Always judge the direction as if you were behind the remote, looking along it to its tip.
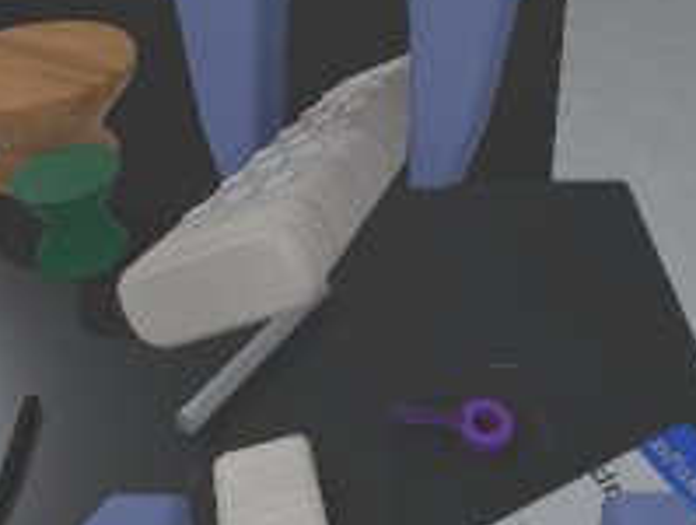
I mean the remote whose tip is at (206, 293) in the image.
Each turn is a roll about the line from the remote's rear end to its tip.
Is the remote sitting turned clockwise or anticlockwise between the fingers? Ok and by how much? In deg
20° clockwise
